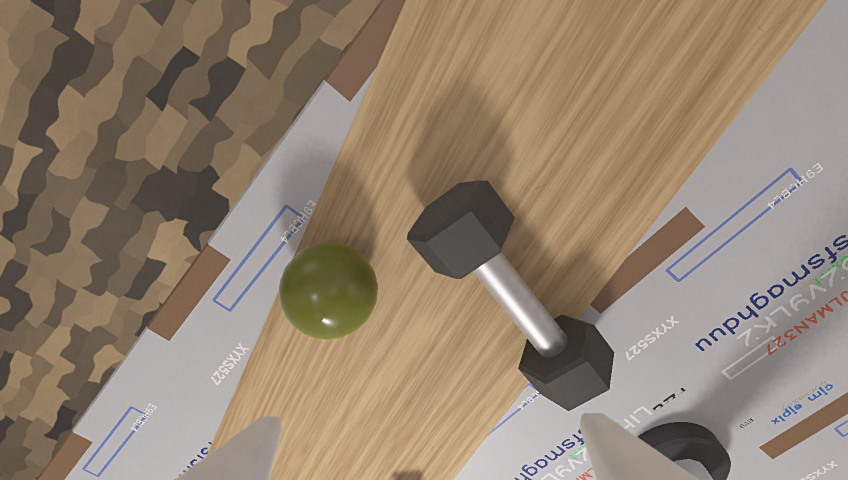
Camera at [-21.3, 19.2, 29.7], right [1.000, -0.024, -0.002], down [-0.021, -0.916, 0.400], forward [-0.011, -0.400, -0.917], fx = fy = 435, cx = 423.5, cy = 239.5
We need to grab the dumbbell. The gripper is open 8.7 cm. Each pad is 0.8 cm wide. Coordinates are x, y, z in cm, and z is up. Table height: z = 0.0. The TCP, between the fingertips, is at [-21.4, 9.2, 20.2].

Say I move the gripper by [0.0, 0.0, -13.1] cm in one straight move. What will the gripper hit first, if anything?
Nothing

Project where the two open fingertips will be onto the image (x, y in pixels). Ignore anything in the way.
[351, 242] and [504, 240]

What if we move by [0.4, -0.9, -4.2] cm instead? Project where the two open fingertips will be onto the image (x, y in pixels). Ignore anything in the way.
[327, 355] and [551, 352]

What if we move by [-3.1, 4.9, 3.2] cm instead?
[13, 365] and [498, 359]

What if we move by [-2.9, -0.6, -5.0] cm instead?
[250, 338] and [466, 335]

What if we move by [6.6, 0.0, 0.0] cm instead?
[508, 420] and [810, 417]

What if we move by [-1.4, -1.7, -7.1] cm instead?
[304, 329] and [494, 326]

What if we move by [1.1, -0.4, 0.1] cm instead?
[320, 434] and [617, 431]

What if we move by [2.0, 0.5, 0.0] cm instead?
[347, 409] and [652, 406]
